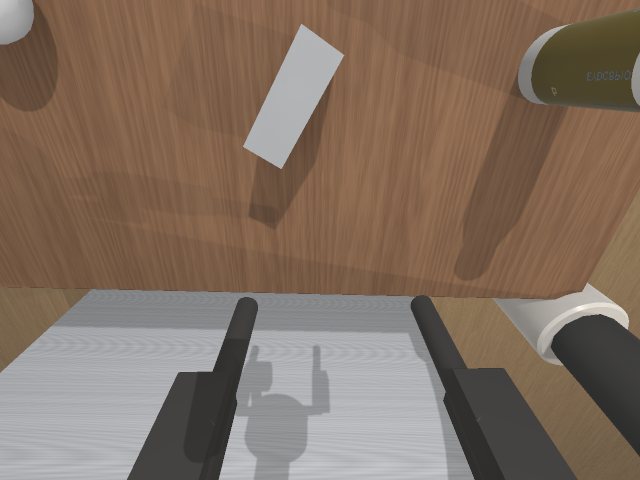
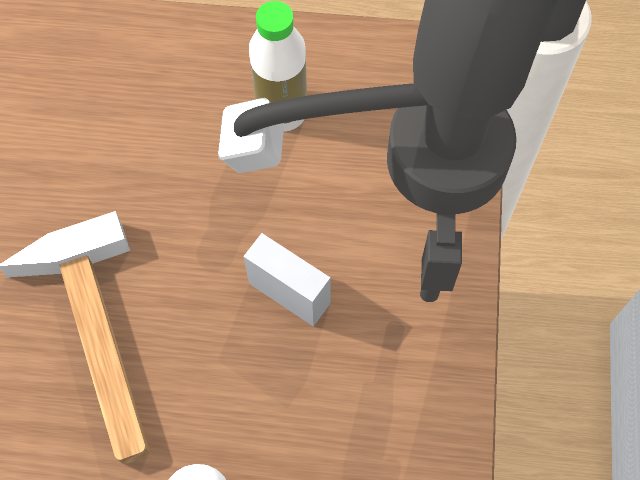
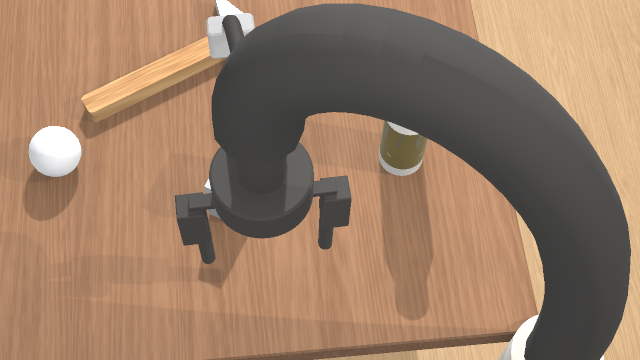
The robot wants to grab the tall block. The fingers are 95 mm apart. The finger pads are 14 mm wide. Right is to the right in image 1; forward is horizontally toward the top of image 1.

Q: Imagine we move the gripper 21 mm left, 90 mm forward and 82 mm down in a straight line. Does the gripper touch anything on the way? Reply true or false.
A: false
